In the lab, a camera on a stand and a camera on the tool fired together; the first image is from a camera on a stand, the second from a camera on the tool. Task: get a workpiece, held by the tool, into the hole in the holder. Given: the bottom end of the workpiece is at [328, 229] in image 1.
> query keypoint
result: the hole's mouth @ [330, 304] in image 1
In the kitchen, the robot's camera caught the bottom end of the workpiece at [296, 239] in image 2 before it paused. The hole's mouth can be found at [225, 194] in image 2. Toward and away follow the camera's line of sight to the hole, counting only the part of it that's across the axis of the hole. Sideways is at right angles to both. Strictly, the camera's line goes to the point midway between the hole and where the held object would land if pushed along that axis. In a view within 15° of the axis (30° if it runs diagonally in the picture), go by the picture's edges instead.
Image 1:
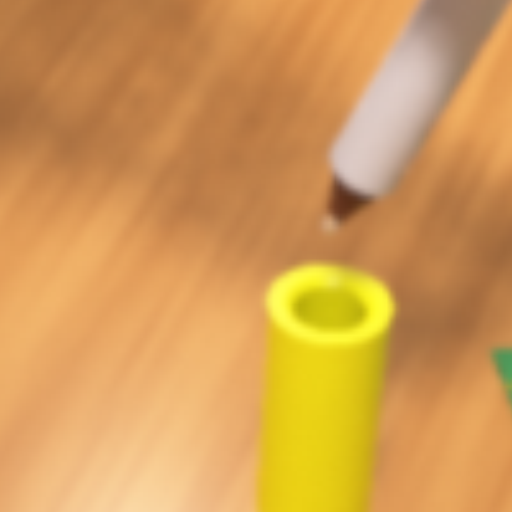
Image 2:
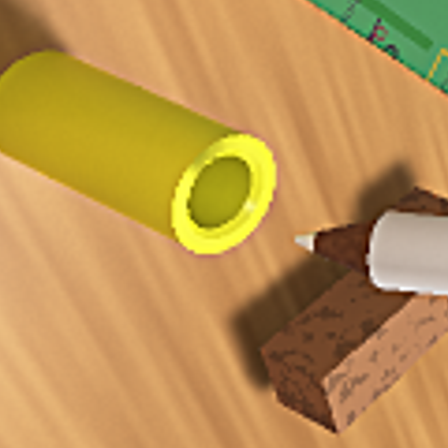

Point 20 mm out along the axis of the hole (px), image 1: [341, 173]
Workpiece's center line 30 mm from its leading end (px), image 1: [433, 55]
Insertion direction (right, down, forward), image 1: [-0.07, 0.76, 0.65]
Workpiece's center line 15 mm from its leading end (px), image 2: [418, 253]
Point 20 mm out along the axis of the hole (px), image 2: [350, 254]
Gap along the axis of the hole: 12.0 mm
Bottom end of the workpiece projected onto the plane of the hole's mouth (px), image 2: [223, 204]
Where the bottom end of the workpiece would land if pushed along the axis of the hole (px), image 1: [321, 306]

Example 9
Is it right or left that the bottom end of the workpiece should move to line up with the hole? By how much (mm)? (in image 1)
Right, 1.0 mm

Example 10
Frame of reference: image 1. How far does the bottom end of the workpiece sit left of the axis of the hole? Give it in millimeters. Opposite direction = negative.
1.0

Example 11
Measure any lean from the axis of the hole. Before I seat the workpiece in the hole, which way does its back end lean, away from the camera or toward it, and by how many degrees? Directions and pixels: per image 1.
Toward the camera, by 6 degrees.

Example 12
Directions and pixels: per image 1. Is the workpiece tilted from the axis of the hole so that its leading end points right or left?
Left

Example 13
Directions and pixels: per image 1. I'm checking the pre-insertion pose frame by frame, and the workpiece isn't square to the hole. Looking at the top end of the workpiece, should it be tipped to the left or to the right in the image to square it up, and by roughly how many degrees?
To the left, about 20°

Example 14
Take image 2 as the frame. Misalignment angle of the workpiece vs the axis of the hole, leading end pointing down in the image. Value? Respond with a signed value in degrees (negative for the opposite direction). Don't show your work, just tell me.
18

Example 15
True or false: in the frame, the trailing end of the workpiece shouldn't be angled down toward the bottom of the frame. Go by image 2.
False
